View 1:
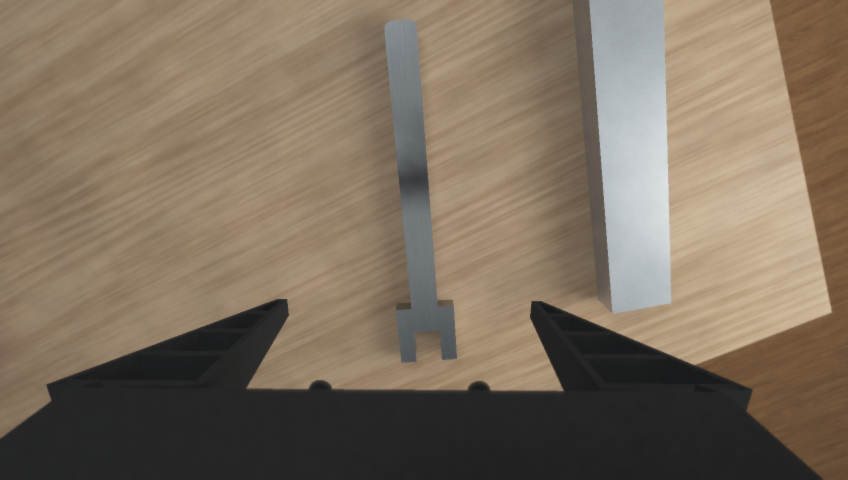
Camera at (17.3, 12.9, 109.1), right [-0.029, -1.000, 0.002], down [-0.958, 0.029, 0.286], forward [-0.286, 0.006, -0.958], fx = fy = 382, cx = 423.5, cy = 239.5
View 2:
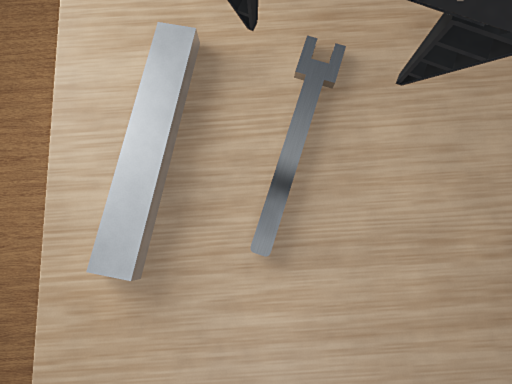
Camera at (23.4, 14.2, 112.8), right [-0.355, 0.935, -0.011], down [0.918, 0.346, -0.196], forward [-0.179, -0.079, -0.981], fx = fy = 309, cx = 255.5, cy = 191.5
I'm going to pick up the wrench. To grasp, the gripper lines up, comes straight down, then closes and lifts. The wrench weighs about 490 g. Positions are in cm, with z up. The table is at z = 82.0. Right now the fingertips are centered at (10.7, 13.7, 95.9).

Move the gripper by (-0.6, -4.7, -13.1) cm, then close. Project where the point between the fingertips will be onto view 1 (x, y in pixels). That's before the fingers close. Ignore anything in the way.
(482, 229)

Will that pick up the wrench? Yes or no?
No

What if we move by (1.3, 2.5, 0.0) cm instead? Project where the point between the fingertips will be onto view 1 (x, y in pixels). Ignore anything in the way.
(339, 277)

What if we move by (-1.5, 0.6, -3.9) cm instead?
(401, 300)

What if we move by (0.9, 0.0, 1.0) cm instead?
(407, 297)

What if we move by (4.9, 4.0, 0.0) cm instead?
(287, 182)
